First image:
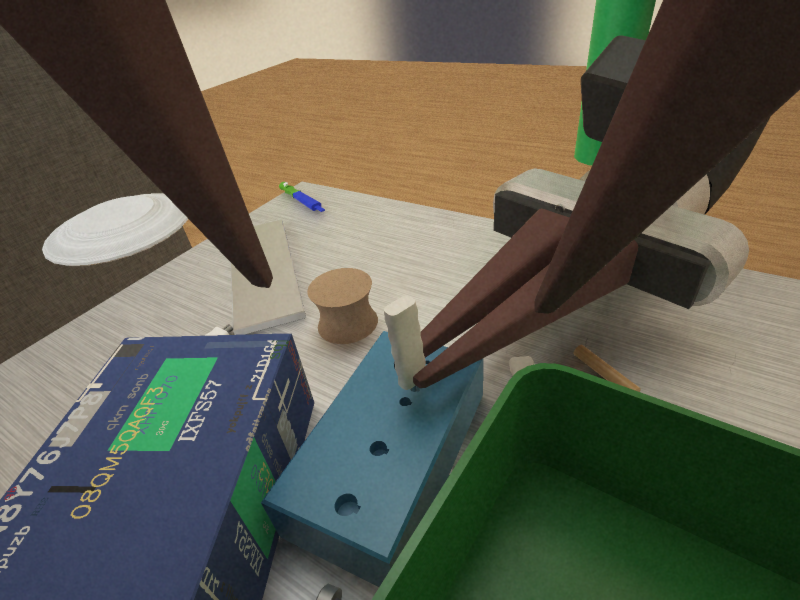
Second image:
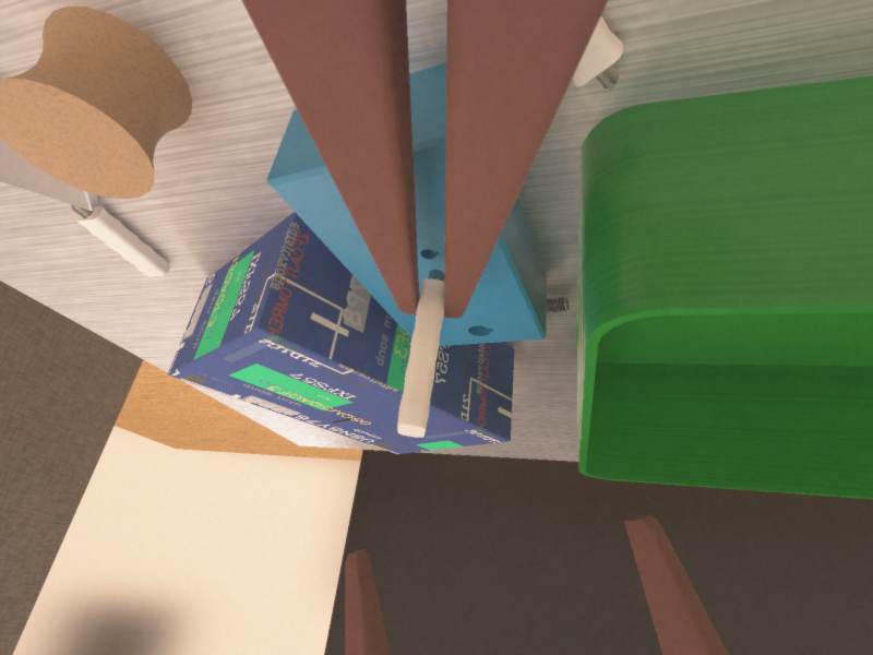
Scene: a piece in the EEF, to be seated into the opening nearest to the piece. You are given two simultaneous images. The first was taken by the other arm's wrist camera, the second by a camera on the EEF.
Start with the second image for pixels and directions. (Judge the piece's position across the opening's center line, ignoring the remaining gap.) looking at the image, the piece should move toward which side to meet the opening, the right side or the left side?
the left side
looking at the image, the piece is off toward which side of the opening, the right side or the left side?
the right side
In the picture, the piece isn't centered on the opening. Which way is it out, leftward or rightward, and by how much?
Rightward, 3.0 mm
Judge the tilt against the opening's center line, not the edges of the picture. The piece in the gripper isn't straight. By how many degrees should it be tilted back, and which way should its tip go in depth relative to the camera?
2°, tip away from the camera
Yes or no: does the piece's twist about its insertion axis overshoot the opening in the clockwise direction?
Yes
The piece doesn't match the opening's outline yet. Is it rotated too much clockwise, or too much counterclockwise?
It's rotated too much clockwise.
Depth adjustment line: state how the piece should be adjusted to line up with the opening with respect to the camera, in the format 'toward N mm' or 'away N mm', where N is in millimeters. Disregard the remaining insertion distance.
away 3.5 mm
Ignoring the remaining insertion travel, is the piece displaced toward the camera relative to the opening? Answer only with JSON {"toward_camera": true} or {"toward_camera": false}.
{"toward_camera": true}
